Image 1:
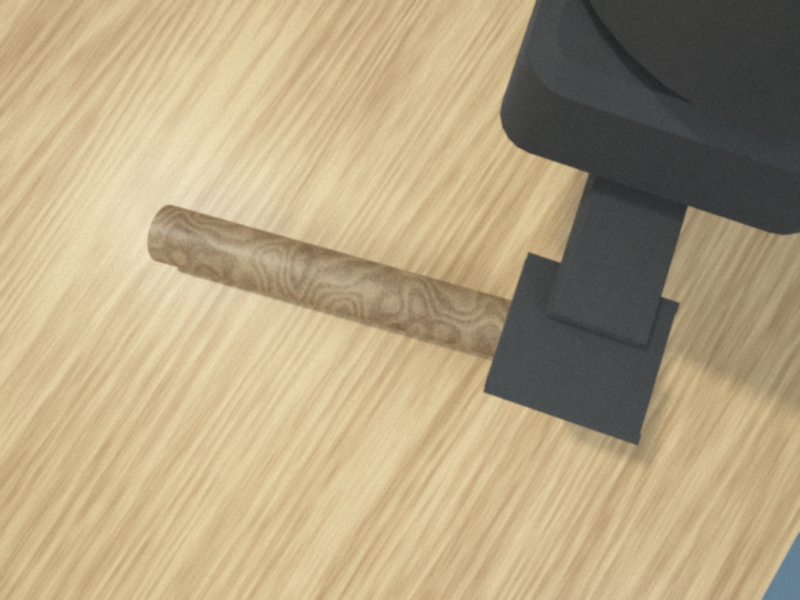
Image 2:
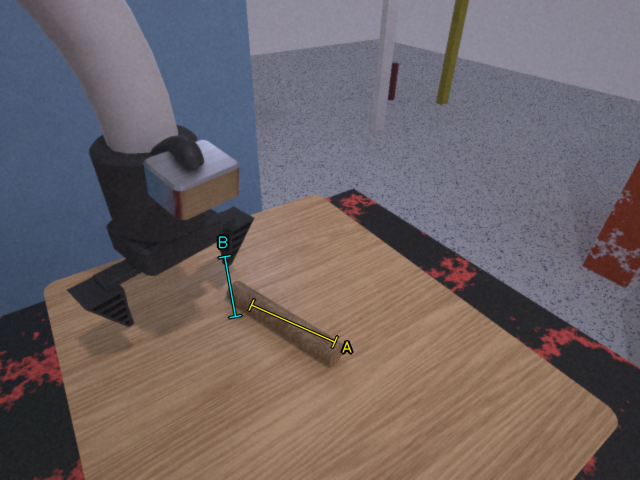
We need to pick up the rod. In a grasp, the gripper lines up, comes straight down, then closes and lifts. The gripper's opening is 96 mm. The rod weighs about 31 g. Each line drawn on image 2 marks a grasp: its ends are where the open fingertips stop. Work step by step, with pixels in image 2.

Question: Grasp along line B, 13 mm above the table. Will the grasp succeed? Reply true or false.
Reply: Open fingertips: (224, 256) and (235, 316)
Way in: clear.
The fingers overlap it by 9 mm from their tips.
They only catch its edge, so the first finger pushes it aside.
Answer: false
